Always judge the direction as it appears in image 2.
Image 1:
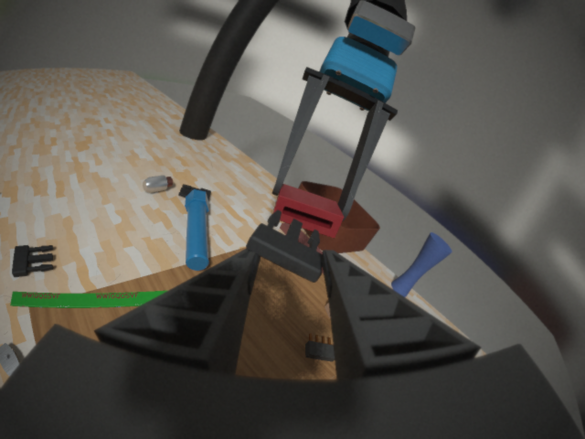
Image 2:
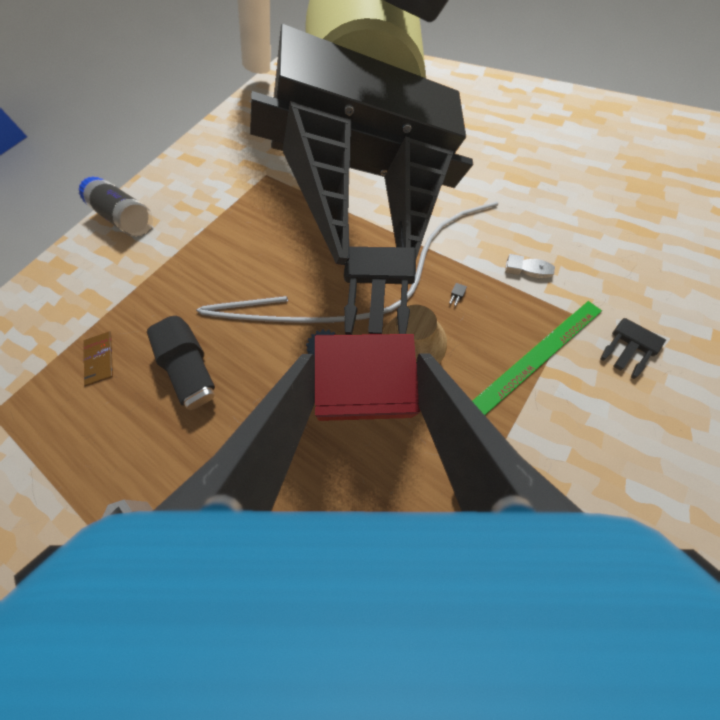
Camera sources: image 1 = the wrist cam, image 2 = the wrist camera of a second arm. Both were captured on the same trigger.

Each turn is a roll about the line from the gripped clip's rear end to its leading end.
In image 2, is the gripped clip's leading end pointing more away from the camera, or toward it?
toward

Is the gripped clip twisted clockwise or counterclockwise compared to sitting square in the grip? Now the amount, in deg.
24° counterclockwise

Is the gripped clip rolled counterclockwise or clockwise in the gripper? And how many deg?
24° counterclockwise
